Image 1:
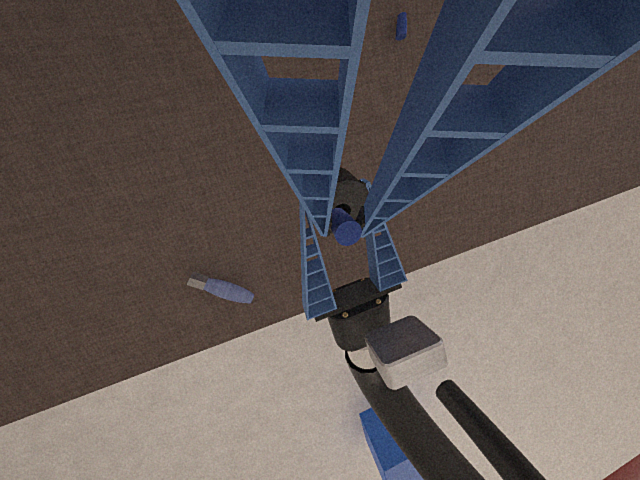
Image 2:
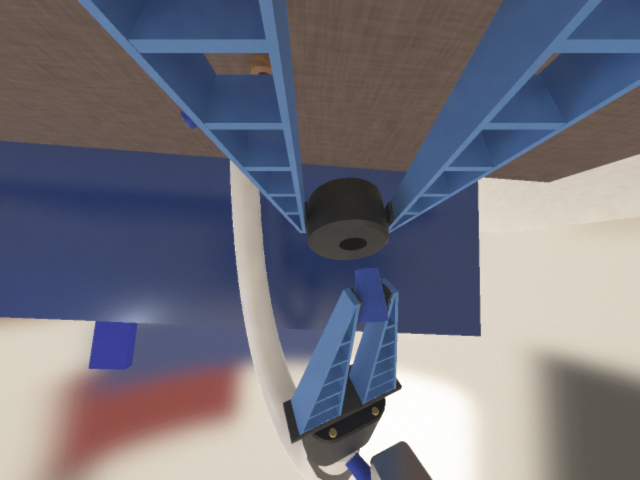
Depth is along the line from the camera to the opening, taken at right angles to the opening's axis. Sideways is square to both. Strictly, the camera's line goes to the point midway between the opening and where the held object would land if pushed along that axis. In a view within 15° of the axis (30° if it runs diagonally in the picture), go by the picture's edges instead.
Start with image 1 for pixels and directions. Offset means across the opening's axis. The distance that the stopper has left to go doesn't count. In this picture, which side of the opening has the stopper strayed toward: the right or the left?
It has strayed toward the left.

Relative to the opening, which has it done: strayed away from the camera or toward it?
toward

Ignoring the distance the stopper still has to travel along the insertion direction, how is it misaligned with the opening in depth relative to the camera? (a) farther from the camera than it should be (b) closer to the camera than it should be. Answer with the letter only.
b

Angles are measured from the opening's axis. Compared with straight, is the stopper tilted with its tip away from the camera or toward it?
It's tilted with its tip away from the camera.

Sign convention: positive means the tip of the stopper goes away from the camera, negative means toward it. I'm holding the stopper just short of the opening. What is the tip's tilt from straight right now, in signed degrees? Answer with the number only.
12.6

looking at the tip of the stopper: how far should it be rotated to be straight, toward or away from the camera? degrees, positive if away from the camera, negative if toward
-12.6°
